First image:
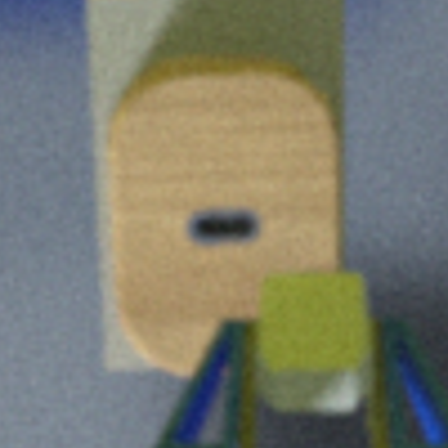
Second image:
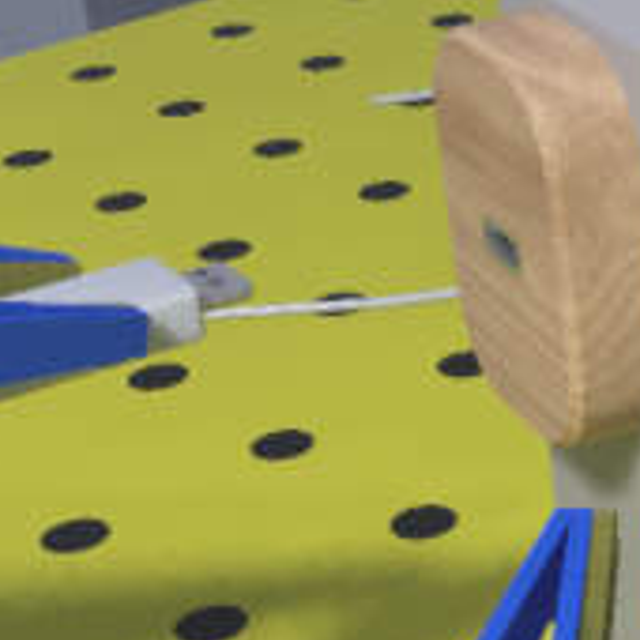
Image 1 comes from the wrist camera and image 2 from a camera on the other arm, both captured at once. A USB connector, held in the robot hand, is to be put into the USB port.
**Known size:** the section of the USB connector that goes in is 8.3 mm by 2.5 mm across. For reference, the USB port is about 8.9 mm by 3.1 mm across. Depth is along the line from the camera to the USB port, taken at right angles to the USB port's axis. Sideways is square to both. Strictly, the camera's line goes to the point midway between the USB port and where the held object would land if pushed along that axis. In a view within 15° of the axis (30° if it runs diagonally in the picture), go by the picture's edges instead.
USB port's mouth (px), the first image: (224, 226)
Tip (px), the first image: (313, 278)
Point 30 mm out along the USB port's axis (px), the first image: (243, 287)
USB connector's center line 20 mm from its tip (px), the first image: (313, 332)
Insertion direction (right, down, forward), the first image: [-0.14, -0.31, 0.94]
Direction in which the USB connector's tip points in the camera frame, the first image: [0.00, -0.34, 0.94]
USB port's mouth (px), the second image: (502, 246)
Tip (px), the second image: (237, 279)
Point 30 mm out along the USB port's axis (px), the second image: (245, 313)
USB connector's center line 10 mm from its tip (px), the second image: (153, 304)
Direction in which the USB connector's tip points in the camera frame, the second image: [0.79, -0.32, 0.52]
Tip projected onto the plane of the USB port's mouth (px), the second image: (470, 220)
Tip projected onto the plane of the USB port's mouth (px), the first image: (287, 223)

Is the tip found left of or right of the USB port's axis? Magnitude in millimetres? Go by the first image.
8.7 mm right

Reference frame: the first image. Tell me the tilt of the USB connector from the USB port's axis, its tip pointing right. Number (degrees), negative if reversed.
+8

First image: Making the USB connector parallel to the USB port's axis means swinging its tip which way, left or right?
Left
